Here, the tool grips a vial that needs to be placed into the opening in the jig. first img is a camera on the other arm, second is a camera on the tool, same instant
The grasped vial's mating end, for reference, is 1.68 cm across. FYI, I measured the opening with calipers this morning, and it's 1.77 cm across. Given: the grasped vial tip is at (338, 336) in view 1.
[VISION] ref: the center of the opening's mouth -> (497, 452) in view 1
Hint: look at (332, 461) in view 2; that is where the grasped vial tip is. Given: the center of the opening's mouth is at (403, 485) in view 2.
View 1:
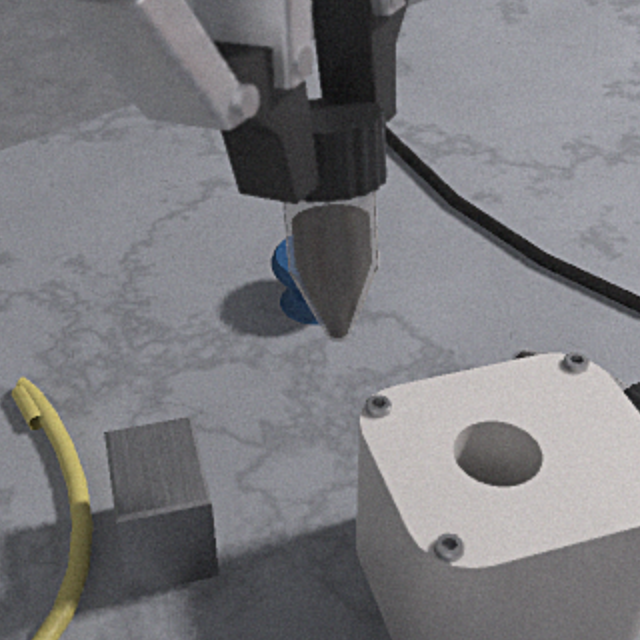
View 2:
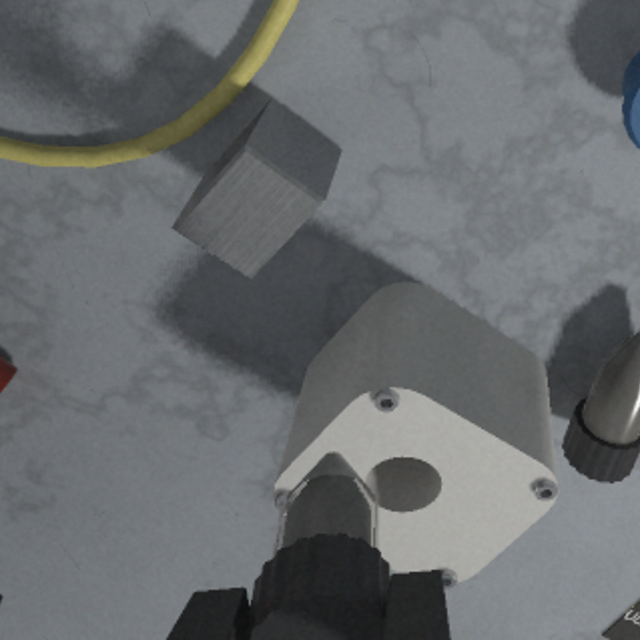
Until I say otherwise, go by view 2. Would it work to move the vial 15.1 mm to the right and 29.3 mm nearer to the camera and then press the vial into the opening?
No. That move goes the wrong way. Swing the vial's back end 5.4° to the left and 10.4° further from the camera, pivoting on its tip. Move the vial 15.1 mm to the right and 29.3 mm further from the camera. Then guide it straight in.

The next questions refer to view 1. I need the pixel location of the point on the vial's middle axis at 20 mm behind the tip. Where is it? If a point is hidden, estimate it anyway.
(332, 241)

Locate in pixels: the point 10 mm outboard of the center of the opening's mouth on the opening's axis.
(503, 416)

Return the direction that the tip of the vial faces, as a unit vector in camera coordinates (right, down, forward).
[0.06, 0.90, 0.44]

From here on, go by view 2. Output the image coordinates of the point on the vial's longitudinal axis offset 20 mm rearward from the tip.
(327, 535)

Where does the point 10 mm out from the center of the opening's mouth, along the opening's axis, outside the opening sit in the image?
(399, 520)

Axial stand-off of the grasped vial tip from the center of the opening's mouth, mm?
22.6 mm

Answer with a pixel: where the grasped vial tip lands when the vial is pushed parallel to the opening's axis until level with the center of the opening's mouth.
(349, 380)

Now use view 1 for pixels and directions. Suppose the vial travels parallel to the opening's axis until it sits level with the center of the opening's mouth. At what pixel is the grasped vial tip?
(337, 420)
